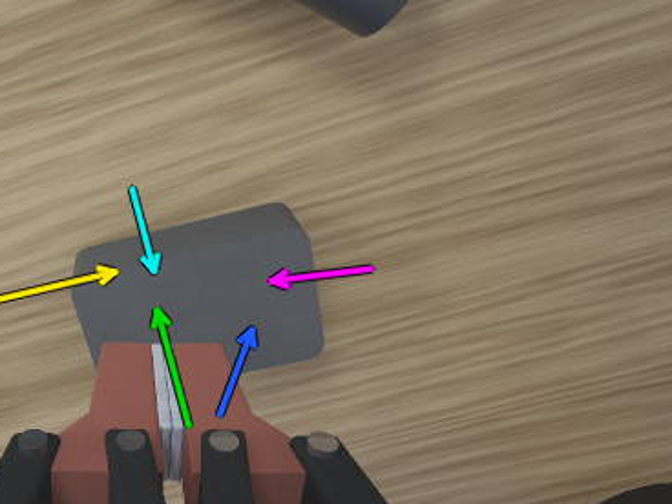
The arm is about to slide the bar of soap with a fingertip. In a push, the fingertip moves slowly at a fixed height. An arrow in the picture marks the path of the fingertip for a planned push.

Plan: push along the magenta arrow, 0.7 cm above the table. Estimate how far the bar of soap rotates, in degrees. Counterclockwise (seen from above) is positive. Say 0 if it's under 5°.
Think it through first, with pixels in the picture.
The push goes from [371, 268] to [272, 281].
In the picture, it goes mostly left.
The center of mass is at [195, 302]. Projected to the push's height, it's at [193, 294].
The push's line passes through the center of mass.
Pushing left, through the center of mass, slides it with almost no turn.
Answer: 0
